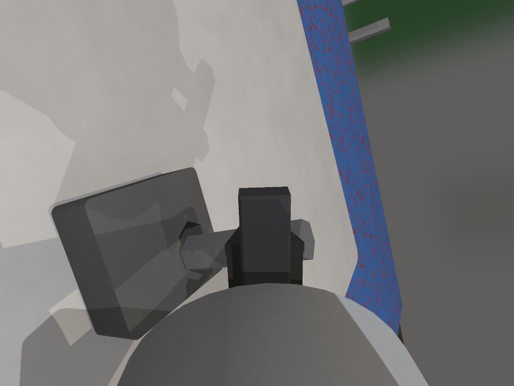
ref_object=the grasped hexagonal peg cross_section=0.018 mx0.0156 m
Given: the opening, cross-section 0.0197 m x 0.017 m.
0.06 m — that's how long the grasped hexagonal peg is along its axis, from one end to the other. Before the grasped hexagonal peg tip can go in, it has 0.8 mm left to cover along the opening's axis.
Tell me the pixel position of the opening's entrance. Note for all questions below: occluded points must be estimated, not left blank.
(193,239)
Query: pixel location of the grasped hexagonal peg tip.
(193,253)
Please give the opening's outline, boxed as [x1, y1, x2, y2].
[179, 221, 205, 257]
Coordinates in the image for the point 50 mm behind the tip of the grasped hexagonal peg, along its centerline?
(286,242)
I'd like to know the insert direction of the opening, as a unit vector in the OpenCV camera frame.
[-0.85, 0.14, 0.51]
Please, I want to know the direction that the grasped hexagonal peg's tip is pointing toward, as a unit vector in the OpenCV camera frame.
[-0.87, 0.18, 0.45]
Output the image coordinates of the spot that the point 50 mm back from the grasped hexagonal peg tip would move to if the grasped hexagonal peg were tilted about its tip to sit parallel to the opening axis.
(284,247)
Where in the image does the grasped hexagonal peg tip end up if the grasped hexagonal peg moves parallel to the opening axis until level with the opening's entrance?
(191,253)
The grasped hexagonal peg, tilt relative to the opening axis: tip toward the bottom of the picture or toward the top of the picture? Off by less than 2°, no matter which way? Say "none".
Down
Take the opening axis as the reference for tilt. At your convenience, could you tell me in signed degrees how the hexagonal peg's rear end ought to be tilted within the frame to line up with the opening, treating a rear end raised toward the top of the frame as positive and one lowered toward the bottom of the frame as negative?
-3°
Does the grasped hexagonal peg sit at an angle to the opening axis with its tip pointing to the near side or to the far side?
Near side
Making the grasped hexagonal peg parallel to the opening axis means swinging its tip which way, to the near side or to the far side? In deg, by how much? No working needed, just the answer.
Far side, 3°
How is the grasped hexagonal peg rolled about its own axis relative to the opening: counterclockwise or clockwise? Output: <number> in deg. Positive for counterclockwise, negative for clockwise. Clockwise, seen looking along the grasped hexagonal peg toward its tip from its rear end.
+2
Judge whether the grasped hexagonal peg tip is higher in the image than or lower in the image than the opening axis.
Lower
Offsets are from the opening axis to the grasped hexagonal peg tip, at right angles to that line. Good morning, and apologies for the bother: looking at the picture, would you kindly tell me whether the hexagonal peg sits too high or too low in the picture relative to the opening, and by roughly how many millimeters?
Too low, by 6.6 mm
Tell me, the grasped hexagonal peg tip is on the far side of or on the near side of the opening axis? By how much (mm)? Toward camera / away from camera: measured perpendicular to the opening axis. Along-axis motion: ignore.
Near side, 1.2 mm
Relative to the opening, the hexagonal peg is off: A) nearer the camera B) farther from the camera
A
